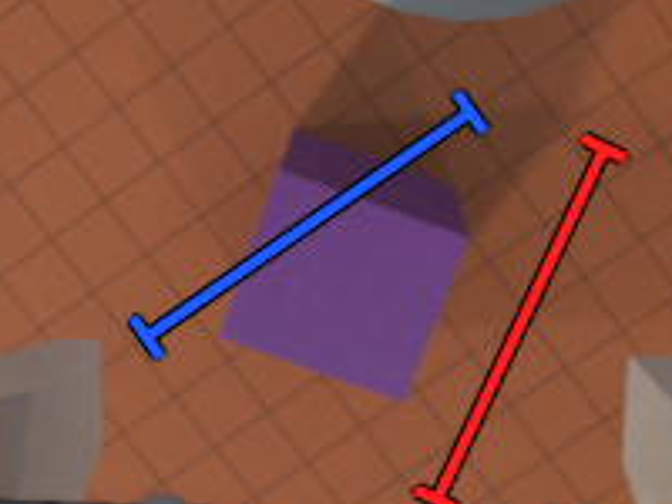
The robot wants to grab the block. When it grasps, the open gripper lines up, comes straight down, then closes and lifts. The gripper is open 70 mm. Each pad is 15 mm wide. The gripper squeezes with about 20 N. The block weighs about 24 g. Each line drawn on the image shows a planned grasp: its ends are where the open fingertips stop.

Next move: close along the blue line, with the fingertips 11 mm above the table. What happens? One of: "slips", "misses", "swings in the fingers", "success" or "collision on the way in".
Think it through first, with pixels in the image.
Open fingertips: [146, 337] and [470, 112]
Way in: clear.
The fingers overlap it by 18 mm from their tips.
Width at the pads: 39 mm
Once gripped, the pads press on it about 10° from head-on.
Weight: about 24 g
Center of mass: [345, 256], 8 mm horizontally from the middle of where it's gripped
The pads can hold that.
Answer: success
